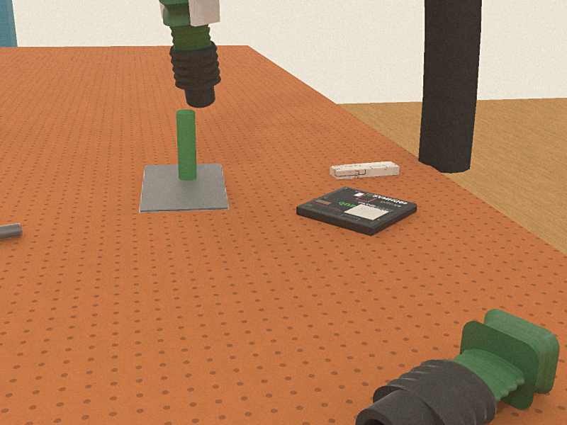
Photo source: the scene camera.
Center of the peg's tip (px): [185, 111]
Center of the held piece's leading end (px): [200, 99]
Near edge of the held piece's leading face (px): [201, 108]
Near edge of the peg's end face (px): [185, 114]
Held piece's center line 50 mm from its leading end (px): [192, 48]
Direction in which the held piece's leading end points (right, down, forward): [0.04, 0.71, 0.71]
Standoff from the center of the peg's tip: 8.6 mm
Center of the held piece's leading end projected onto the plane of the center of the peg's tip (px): [201, 109]
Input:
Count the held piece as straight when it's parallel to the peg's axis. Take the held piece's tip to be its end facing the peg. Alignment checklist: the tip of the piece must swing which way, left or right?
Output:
left
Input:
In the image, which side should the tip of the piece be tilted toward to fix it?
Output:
Left
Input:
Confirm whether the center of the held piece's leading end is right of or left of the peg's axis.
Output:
Right
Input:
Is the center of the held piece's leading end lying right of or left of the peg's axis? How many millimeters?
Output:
Right, 13.3 mm
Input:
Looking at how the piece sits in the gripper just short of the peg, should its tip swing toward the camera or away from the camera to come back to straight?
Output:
Its tip should swing 20° toward the camera.
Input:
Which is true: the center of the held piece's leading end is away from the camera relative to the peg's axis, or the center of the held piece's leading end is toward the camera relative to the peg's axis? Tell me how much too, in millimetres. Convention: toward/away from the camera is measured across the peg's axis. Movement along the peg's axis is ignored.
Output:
Can't tell exactly from this view: somewhere between 2.0 mm away and 15.0 mm away. I'd look again from closer, or from another side.
